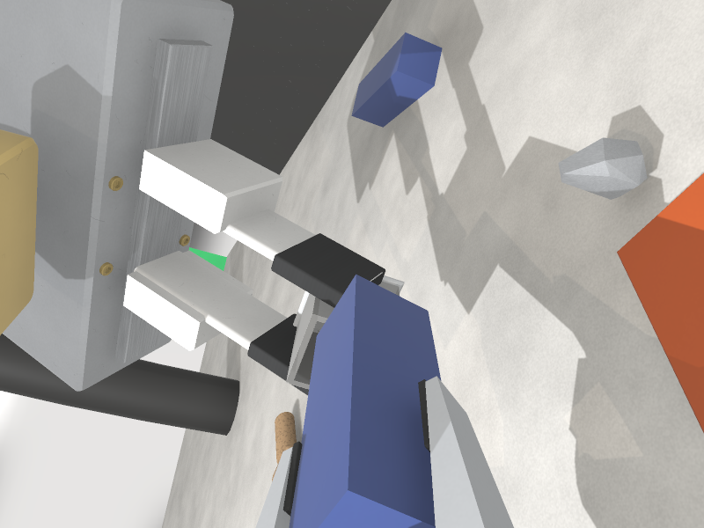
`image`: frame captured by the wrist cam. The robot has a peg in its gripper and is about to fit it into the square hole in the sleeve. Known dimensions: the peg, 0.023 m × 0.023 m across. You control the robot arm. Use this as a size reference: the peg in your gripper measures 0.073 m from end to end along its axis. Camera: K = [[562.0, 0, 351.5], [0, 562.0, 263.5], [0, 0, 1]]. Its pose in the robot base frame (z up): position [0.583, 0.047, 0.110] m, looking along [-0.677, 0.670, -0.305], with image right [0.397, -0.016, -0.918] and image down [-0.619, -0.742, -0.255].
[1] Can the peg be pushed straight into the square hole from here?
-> No. Swing the peg's rear end 3° further from the camera, pivoting on its leading end. Roll it 10° anticlockwise, as seen from its rear end. Shift the peg 7.9 mm to the left and 17.2 mm further from the camera. Then guide it straight in.
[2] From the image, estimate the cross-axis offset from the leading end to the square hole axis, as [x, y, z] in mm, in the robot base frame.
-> [-18.3, -4.9, 1.4]
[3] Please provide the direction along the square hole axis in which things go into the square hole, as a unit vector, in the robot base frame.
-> [-0.27, 0.95, -0.17]
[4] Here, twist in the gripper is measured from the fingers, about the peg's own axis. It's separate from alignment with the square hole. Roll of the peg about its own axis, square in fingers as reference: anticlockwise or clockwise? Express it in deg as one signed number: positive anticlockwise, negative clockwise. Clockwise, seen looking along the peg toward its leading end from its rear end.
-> 26
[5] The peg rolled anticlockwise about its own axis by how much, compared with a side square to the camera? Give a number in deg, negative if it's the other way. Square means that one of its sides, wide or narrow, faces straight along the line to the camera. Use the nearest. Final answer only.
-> -31
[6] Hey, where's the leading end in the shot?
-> (371, 323)
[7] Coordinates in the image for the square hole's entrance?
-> (342, 362)
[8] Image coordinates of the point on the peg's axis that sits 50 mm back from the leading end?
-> (373, 456)
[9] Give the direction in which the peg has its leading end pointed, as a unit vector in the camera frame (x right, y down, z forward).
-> [0.02, -0.44, 0.90]
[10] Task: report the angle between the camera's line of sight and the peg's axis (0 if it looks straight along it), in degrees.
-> 32°
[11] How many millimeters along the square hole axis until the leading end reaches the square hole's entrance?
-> 3.1 mm
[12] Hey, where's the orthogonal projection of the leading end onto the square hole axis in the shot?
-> (342, 369)
